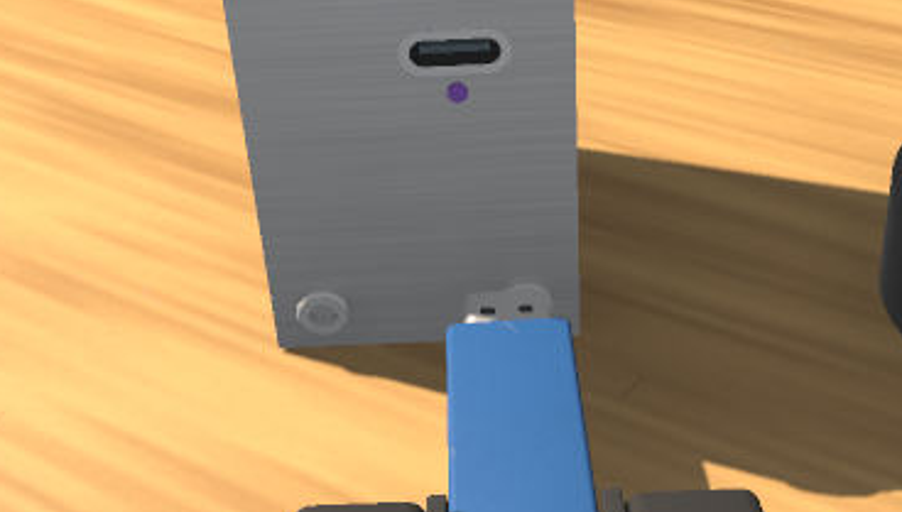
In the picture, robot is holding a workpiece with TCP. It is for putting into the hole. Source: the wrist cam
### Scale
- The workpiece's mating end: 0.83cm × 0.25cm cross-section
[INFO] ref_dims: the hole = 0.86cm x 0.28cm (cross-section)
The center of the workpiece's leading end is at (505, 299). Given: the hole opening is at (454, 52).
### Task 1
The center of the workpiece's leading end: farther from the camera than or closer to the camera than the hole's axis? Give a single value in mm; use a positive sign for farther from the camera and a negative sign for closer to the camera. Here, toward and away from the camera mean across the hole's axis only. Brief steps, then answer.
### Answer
Tip at (505, 299), hole at (454, 52)
Gap along the axis ≈ 5.1 mm
Pushed straight in, it lands at (504, 267)
Its miss has a component of 215.2 px farther from the camera
Scale that way ≈ 8.59 px/mm
Offset = 215.2 / 8.59 = 25.1 mm
So: +25.1
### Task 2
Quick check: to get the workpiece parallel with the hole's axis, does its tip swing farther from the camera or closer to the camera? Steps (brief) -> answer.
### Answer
Tip at (505, 299)
20 mm back along its center line: (517, 442)
If it were straight, that would be at (511, 448)
The difference has a component of 5.7 px closer to the camera
At about 8.58 px/mm, that's 5.7 / 8.58 = 0.7 mm
Its rear end leans asin(0.7 / 20) = 2° that way, so its tip points farther from the camera
So: Closer
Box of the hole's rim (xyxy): [409, 37, 500, 67]
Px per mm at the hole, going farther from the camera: 9.5
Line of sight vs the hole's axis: 28°
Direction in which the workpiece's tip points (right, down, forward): [-0.02, -0.46, 0.89]
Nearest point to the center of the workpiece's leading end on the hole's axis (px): (454, 79)
